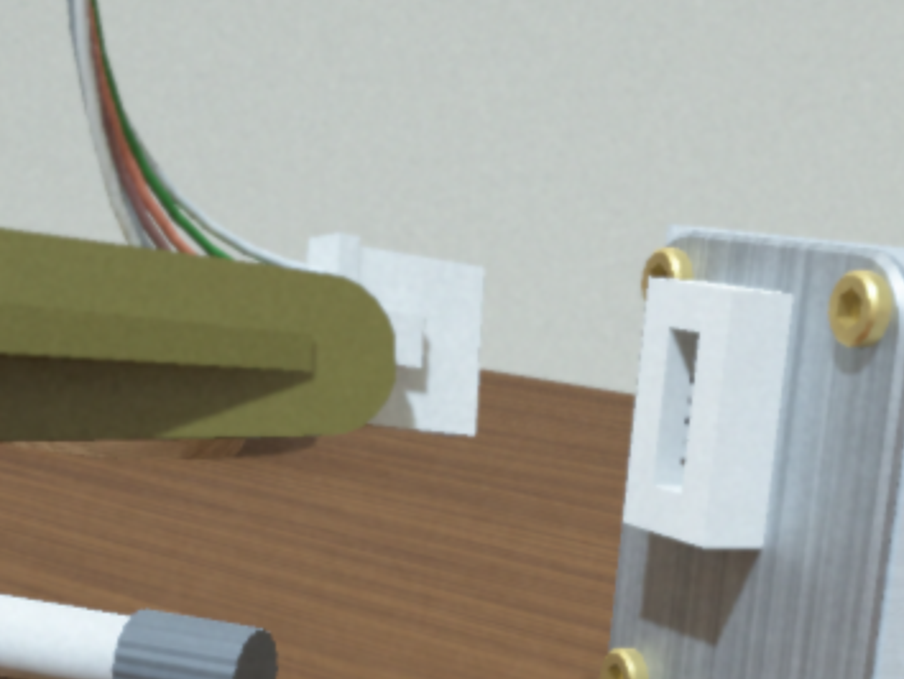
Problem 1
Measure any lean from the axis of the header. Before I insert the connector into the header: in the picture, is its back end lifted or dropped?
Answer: Lifted

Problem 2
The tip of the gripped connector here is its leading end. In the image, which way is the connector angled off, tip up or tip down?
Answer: Tip down

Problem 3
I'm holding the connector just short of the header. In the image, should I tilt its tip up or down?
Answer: Up

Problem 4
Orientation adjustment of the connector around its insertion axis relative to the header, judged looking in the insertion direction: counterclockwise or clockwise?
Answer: clockwise

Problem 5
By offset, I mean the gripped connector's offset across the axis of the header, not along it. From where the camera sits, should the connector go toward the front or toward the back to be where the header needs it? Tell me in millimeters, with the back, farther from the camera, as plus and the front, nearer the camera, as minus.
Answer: +1 mm

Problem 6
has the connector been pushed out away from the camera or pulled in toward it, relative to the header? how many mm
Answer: pulled in toward the camera, 1 mm

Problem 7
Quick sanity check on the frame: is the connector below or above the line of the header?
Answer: Above

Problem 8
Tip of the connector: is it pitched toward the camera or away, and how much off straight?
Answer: Away, 5.5°
